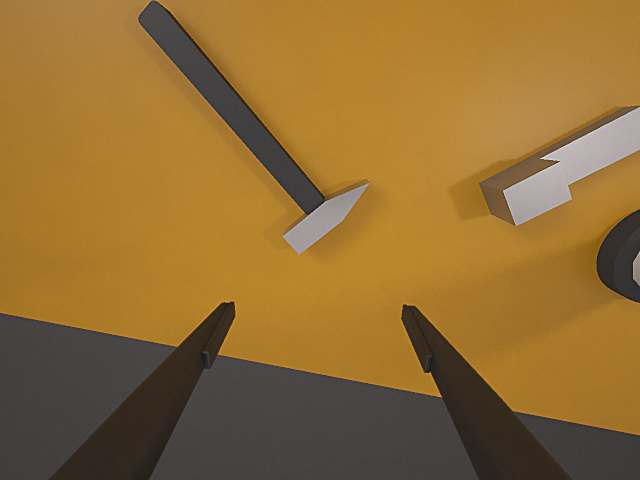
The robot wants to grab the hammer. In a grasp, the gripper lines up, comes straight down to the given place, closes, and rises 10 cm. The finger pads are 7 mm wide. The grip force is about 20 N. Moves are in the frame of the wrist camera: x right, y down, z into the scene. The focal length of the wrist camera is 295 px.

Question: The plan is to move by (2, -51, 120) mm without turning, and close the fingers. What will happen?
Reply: The fingers miss it, and close on air.

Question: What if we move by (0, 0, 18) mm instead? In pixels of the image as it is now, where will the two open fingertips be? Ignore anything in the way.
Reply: (246, 300) and (390, 302)

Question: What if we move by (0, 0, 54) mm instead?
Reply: (262, 286) and (375, 288)
